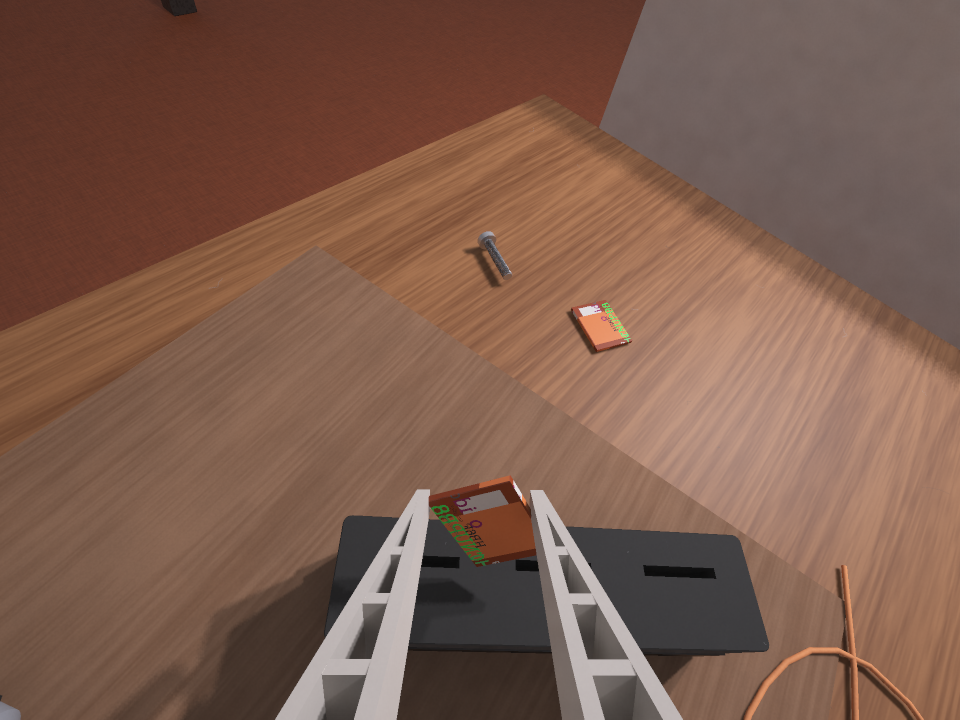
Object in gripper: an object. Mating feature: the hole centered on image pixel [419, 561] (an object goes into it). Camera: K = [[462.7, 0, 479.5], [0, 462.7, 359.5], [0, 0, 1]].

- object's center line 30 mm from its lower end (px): [470, 493]

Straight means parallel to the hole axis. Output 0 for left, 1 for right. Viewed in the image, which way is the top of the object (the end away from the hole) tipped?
0

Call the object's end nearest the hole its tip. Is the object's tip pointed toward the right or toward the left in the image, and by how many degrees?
Toward the right, 32°
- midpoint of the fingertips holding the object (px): [479, 498]

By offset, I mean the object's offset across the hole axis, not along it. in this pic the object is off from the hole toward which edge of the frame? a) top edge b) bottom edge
b

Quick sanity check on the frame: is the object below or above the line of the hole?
Below
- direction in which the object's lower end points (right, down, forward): [0.42, 0.76, 0.50]
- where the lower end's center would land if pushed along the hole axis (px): [505, 565]
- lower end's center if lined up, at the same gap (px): [421, 551]
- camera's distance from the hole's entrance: 15.9 cm
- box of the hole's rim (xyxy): [377, 553, 459, 568]
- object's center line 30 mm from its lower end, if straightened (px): [539, 532]
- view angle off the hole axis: 10°
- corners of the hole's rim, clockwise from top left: [379, 553], [459, 557], [459, 568], [377, 565]

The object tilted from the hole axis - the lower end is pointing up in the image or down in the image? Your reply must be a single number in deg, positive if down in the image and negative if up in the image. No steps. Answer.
+21

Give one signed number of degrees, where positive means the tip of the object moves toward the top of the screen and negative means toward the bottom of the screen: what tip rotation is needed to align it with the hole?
21
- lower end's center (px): [514, 556]
